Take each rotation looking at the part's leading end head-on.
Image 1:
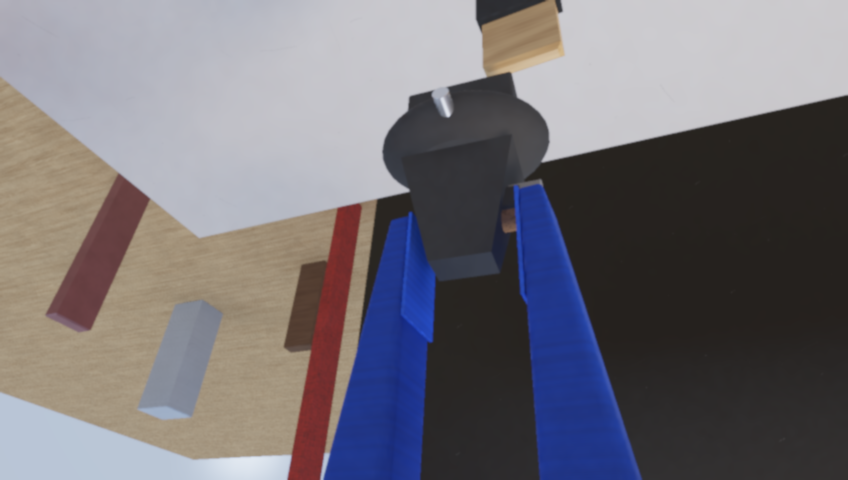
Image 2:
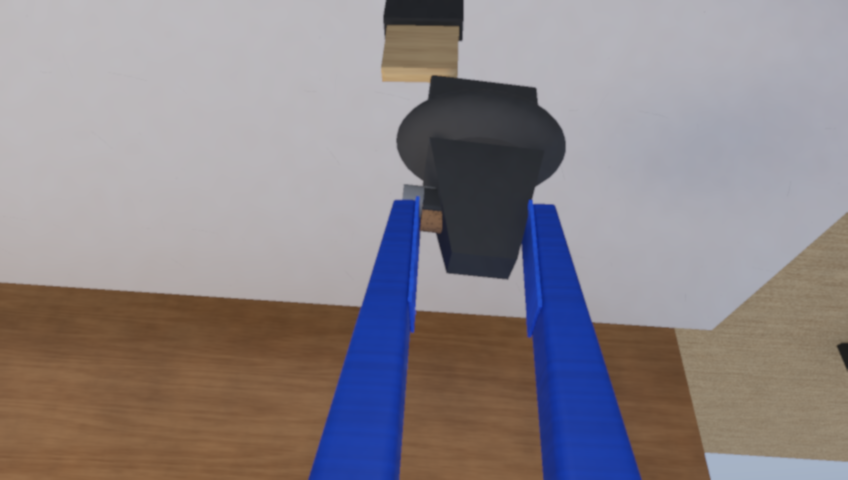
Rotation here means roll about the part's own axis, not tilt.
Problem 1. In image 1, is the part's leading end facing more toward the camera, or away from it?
Away
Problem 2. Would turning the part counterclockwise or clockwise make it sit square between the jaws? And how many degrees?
6° clockwise
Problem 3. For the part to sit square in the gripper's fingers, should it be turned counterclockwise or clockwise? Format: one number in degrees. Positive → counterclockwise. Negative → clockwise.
-6
